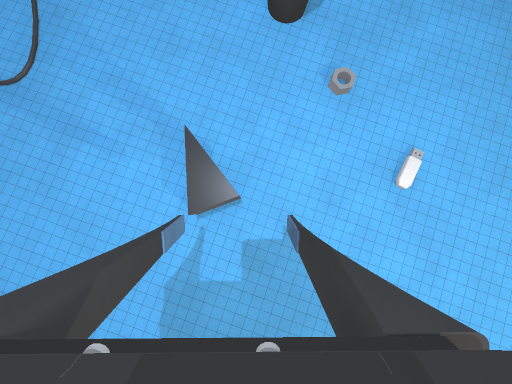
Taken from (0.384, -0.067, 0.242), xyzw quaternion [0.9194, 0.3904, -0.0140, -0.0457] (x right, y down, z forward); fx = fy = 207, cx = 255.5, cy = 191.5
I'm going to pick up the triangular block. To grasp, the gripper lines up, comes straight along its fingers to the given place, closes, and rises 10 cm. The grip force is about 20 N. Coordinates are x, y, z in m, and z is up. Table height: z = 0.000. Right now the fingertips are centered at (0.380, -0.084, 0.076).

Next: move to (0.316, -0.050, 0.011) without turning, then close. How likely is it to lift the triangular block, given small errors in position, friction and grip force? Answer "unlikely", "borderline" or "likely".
likely

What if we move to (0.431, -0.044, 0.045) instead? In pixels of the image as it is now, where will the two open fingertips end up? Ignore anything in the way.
(263, 230) and (349, 230)

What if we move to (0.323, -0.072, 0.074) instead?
(149, 161) and (247, 161)

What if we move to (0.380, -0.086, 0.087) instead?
(177, 226) and (286, 226)

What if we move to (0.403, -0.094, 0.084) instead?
(190, 255) and (299, 255)
